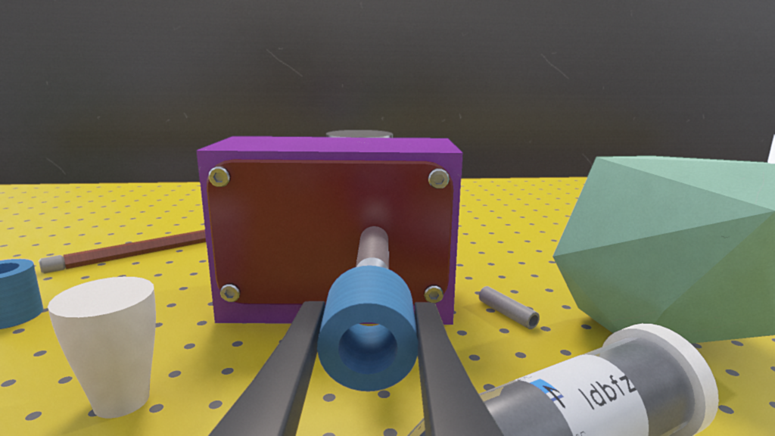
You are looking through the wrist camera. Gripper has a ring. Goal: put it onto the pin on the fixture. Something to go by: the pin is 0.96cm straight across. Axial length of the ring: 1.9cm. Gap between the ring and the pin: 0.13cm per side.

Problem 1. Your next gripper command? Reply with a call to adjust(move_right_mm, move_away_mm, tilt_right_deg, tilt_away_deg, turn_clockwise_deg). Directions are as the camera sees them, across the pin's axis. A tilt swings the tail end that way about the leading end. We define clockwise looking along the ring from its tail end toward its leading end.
adjust(0.0, 0.4, -1, -1, 0)
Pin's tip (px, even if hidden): [371, 276]
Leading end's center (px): [369, 304]
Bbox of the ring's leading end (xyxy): [327, 265, 411, 341]
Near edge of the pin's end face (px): [372, 267]
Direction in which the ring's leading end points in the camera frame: [-0.02, -0.29, 0.96]
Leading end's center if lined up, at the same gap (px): [369, 305]
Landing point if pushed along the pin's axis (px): [371, 274]
